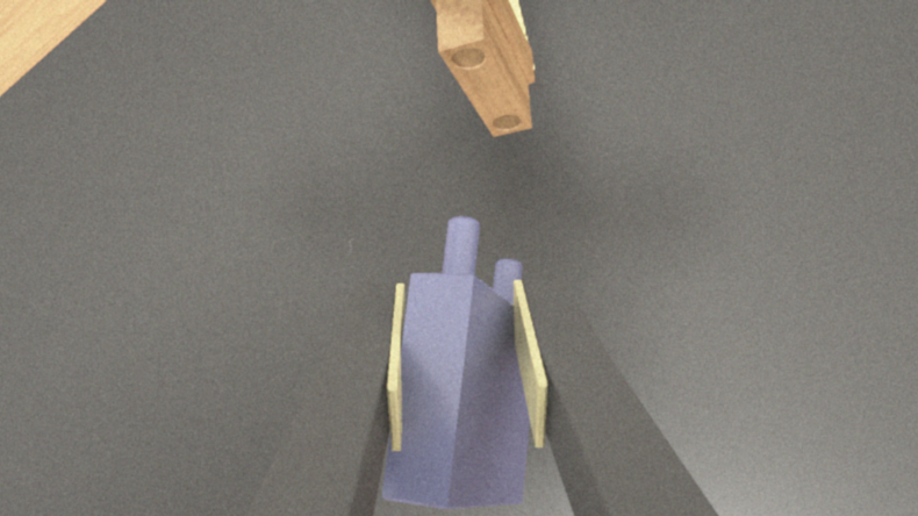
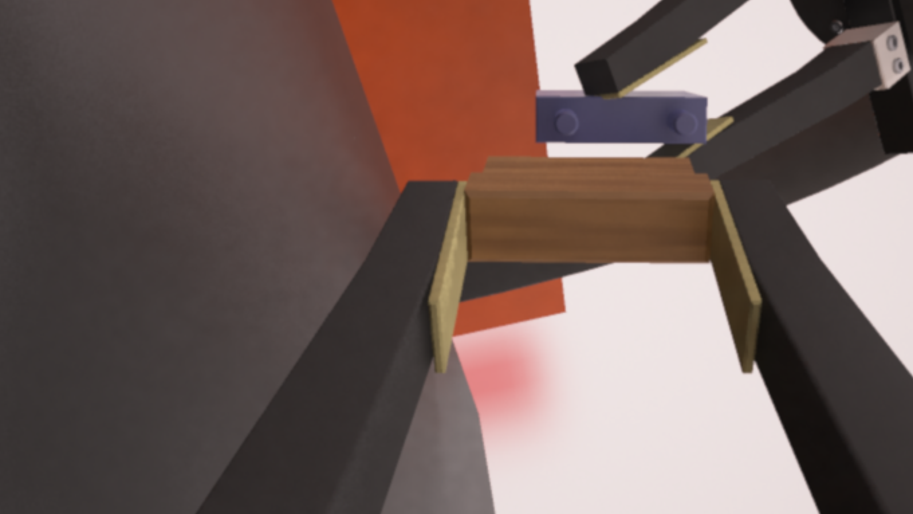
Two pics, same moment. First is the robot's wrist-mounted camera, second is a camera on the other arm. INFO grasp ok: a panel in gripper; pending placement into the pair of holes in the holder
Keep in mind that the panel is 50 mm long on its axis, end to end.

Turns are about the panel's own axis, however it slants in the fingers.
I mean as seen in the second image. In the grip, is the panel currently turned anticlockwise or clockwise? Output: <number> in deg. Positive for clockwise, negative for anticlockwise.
22

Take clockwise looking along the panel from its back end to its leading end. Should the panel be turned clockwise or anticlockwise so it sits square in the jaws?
clockwise

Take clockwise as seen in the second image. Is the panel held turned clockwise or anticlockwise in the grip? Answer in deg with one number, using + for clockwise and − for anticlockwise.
22
